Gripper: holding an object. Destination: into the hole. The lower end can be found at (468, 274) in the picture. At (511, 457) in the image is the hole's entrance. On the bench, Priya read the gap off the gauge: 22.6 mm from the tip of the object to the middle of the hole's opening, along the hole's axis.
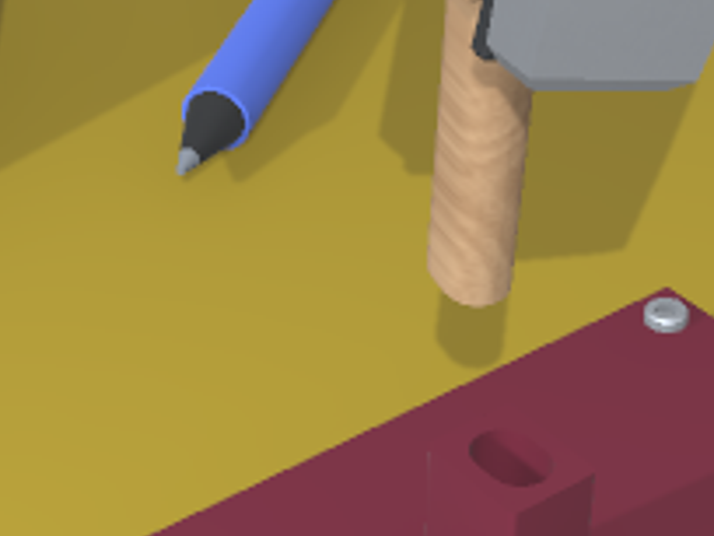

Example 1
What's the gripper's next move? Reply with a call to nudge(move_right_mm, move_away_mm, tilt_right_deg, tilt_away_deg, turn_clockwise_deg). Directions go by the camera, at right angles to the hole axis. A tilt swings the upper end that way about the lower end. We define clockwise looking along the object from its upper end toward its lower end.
nudge(5.0, 0.5, -3, 5, -10)
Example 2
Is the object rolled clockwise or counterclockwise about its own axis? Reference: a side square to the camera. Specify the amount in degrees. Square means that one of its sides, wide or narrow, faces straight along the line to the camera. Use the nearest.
counterclockwise, 33 deg
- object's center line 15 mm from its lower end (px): (480, 146)
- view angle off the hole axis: 50 deg
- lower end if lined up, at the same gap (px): (521, 273)
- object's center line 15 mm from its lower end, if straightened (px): (473, 137)
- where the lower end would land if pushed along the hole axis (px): (461, 458)
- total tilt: 6 deg
